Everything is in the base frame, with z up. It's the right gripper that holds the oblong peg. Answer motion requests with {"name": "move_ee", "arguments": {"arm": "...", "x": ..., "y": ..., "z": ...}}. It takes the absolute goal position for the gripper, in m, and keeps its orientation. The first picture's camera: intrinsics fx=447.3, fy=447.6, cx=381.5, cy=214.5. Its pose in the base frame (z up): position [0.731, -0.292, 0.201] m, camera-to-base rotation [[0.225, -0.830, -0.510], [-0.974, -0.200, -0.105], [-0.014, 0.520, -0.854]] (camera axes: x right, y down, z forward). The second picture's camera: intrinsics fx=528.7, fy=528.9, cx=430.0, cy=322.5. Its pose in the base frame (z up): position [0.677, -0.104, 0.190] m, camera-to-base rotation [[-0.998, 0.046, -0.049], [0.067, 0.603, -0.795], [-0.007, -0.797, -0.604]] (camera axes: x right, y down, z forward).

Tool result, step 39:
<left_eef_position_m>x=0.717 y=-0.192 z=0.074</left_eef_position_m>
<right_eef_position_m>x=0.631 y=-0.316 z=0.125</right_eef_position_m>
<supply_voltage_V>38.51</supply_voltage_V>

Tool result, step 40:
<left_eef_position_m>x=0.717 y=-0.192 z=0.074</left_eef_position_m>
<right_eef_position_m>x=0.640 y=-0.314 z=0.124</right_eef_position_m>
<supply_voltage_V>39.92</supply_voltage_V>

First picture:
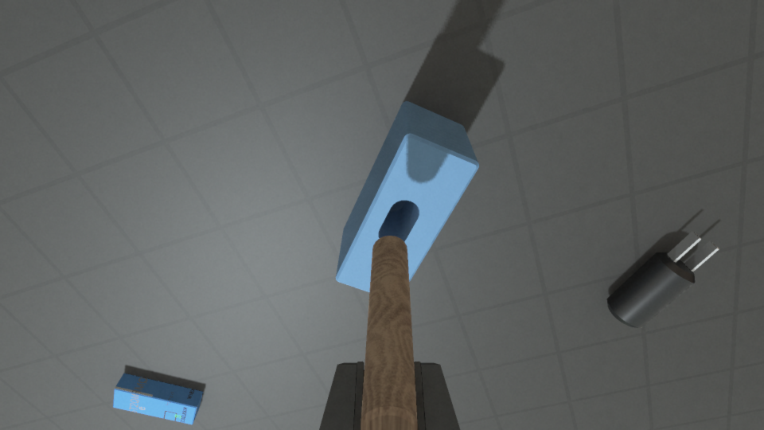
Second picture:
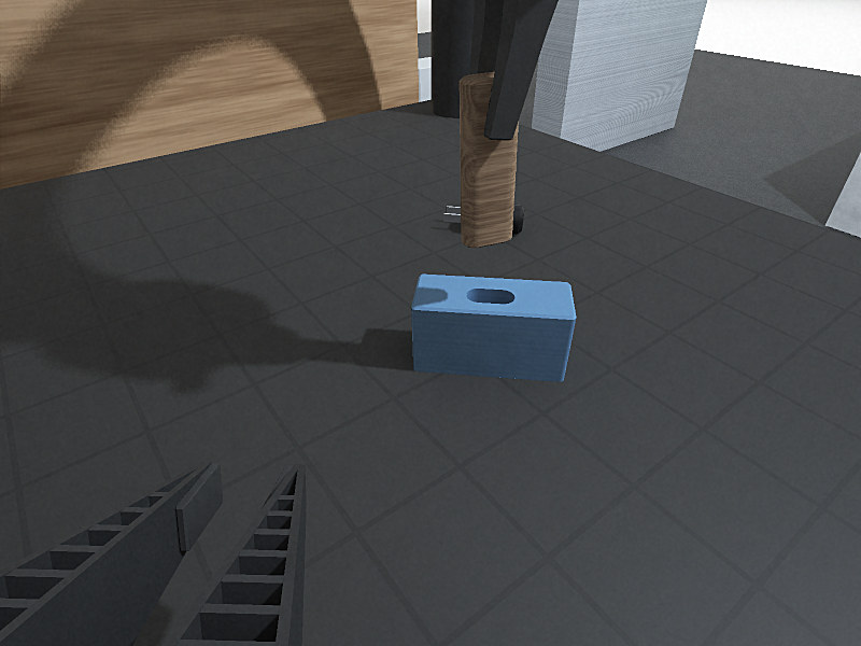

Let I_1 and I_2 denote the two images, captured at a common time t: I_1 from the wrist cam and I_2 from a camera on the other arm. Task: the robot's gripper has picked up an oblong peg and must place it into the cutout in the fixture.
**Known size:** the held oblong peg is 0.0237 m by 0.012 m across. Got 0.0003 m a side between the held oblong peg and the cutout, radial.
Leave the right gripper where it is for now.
{"name": "move_ee", "arguments": {"arm": "right", "x": 0.640, "y": -0.314, "z": 0.124}}
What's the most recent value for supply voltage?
39.92 V
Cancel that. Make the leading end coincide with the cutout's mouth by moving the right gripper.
{"name": "move_ee", "arguments": {"arm": "right", "x": 0.635, "y": -0.319, "z": 0.090}}
